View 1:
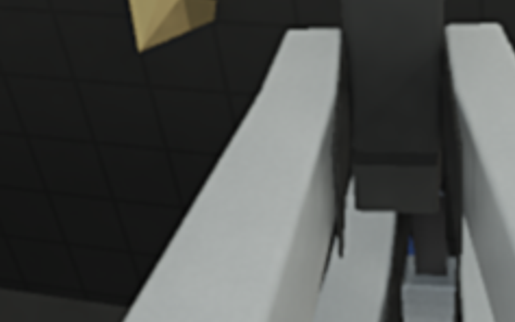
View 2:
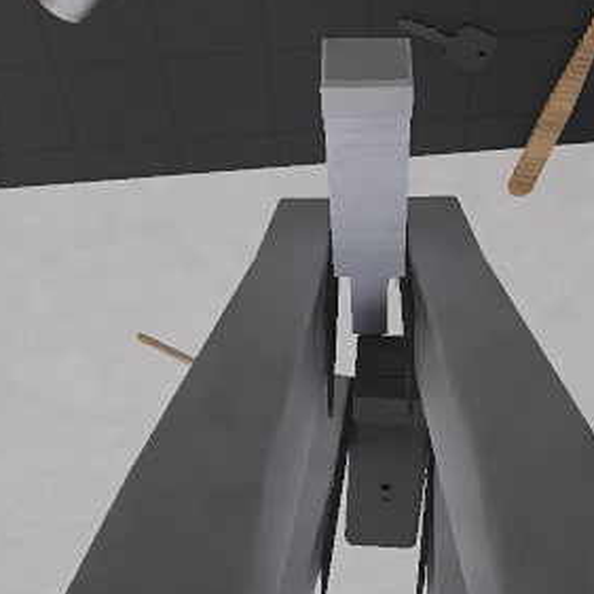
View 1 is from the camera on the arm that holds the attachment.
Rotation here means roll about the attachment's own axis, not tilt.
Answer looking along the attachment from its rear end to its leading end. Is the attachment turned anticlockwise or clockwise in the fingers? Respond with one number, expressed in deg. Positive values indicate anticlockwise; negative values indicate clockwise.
-5
